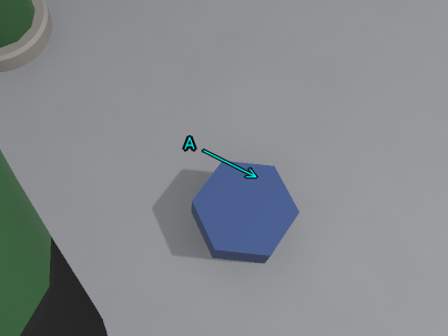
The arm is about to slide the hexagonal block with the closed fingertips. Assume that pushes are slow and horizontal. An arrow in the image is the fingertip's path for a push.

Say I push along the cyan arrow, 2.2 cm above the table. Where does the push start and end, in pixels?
From (203, 150) to (255, 176)

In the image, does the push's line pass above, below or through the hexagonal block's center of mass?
Above it

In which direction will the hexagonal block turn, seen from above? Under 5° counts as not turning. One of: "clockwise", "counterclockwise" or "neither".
clockwise
